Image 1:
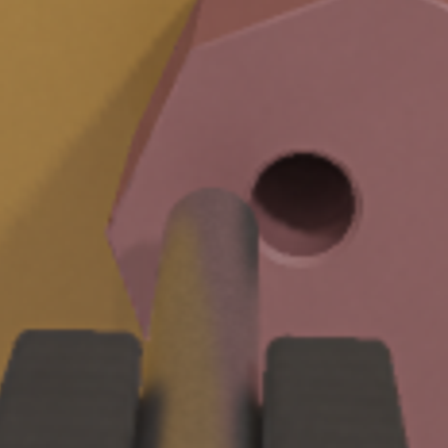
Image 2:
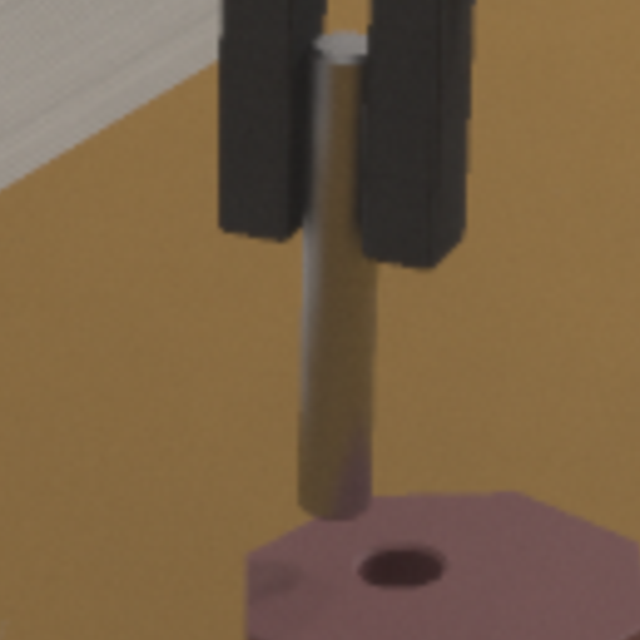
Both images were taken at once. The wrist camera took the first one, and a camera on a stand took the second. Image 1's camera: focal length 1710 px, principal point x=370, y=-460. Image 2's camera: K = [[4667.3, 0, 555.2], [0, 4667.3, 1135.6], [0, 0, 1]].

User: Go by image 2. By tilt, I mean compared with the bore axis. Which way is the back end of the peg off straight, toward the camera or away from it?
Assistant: Away from the camera, by 2°.

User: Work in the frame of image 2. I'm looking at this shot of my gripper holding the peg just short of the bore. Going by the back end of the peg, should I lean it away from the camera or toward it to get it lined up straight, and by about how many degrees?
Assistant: Toward the camera, 2°
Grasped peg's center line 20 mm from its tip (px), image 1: x=205, y=318
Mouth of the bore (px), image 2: x=400, y=565
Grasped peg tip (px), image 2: x=333, y=507

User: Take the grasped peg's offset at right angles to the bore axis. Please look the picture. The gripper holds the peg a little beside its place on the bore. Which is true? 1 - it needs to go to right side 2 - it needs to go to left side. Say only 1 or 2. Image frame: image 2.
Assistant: 1

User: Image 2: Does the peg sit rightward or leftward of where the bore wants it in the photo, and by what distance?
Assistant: Leftward, 8.2 mm
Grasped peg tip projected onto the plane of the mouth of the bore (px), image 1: x=215, y=205
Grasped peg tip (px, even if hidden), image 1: x=211, y=232

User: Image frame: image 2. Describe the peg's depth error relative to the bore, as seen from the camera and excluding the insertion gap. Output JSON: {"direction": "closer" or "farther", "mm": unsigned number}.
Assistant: {"direction": "farther", "mm": 3.3}

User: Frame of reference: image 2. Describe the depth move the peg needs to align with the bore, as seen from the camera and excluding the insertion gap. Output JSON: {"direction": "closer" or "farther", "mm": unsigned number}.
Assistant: {"direction": "closer", "mm": 3.3}
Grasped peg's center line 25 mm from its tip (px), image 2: x=339, y=321
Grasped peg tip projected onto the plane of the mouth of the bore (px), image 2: x=335, y=554
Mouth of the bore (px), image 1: x=302, y=208
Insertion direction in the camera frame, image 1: [-0.03, -0.02, 1.00]
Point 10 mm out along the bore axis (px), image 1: x=301, y=250
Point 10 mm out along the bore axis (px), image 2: x=398, y=494

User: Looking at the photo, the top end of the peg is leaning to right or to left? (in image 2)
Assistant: right

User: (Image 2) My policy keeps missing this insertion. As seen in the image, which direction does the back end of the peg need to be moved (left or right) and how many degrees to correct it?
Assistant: Left, 3 degrees
